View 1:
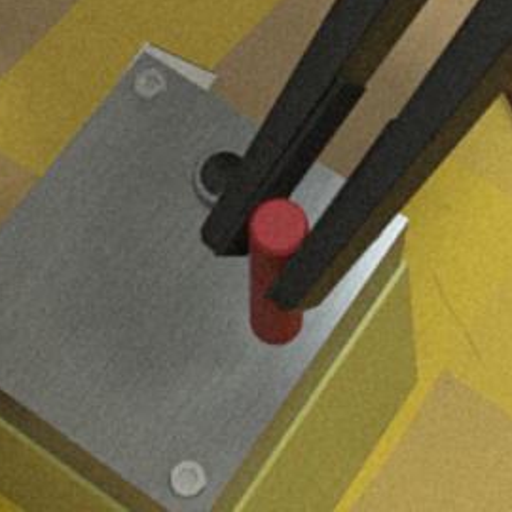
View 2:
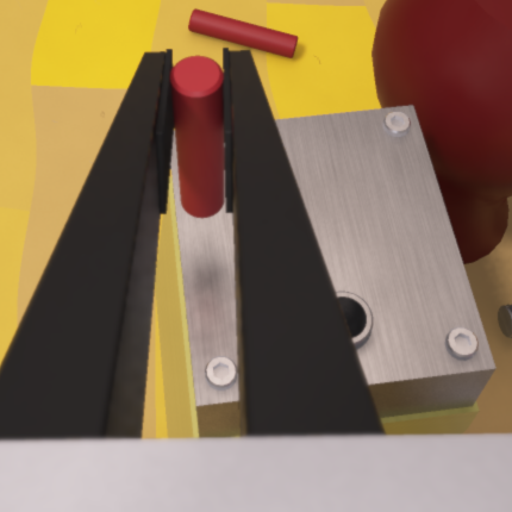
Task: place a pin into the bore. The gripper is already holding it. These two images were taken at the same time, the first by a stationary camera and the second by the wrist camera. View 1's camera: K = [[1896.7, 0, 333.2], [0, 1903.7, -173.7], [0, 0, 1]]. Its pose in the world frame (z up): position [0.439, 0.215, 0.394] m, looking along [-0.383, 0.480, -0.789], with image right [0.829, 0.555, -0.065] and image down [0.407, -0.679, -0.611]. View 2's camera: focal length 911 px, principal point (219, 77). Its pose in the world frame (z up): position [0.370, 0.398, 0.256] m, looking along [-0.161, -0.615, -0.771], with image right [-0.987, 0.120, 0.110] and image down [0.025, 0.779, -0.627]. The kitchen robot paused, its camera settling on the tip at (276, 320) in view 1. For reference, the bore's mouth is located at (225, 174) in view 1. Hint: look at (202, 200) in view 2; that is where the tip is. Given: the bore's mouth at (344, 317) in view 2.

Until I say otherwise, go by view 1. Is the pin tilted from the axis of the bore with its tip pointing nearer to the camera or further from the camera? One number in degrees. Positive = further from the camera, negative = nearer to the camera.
0
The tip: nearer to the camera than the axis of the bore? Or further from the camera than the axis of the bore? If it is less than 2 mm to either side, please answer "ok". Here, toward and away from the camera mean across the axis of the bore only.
Nearer
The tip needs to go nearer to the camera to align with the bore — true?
No
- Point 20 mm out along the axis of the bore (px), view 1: (223, 126)
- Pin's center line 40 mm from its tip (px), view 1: (279, 226)
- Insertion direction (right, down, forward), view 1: [-0.04, 0.56, 0.83]
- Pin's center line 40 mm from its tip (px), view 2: (196, 76)
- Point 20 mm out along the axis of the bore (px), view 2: (354, 272)
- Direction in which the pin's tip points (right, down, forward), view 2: [0.01, 0.62, 0.79]
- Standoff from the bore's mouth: 15.3 mm
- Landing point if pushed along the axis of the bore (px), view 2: (204, 237)
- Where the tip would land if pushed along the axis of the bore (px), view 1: (275, 351)
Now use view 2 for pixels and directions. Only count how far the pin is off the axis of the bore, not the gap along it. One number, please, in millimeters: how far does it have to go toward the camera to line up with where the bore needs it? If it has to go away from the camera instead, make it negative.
+15.0 mm
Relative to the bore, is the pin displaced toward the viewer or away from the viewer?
Away from the viewer
